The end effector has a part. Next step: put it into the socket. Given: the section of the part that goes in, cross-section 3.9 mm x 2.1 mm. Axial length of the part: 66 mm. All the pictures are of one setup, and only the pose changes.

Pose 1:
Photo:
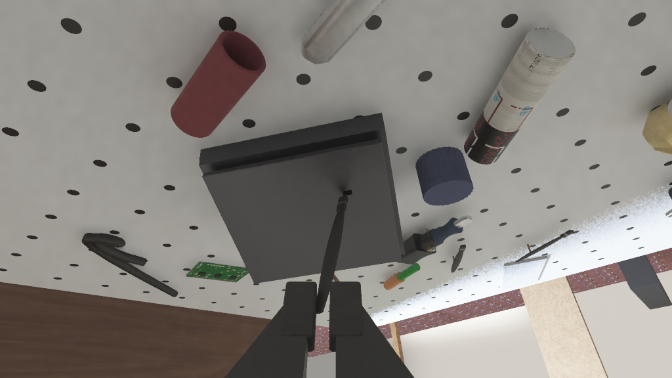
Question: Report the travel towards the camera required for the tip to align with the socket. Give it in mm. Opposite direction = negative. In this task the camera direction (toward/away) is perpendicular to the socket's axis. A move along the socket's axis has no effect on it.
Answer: 0.7
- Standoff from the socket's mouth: 2.8 mm

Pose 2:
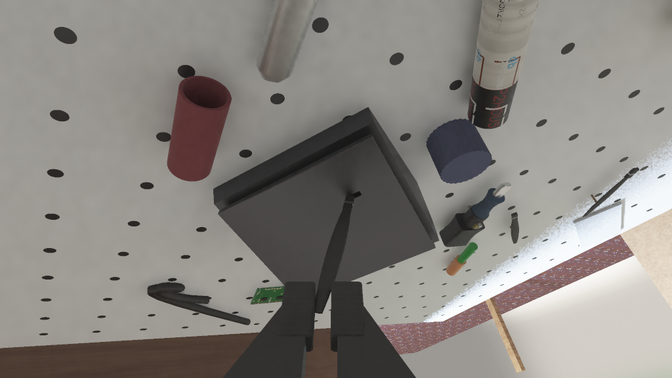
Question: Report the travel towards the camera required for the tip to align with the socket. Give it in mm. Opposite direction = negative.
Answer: 0.8
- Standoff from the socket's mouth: 0.5 mm

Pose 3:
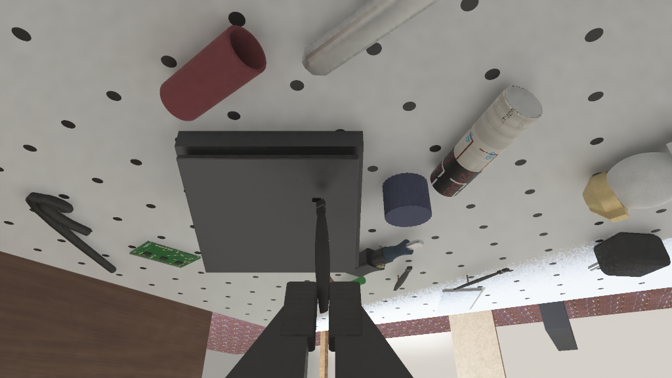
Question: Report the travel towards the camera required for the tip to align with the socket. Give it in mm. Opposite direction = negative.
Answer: -3.3
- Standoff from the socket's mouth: 5.8 mm

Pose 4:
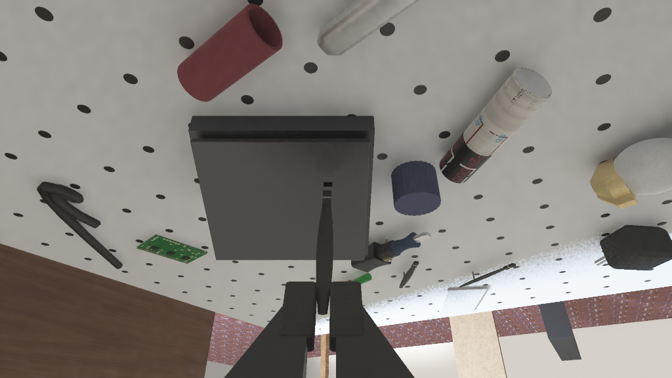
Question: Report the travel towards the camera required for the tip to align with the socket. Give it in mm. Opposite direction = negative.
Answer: -3.0
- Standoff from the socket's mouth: 12.1 mm

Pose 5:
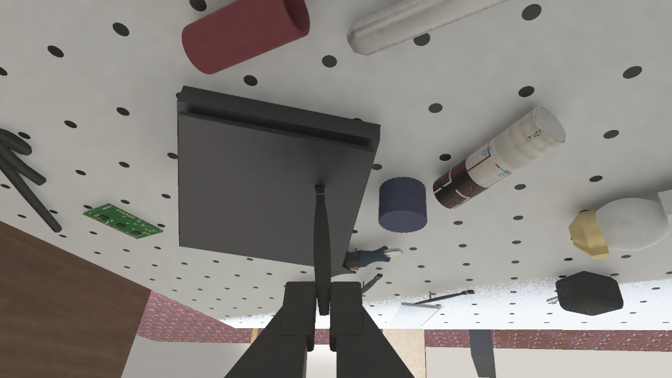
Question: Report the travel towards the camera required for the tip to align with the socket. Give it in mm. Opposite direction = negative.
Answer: 0.1
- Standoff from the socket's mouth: 0.4 mm
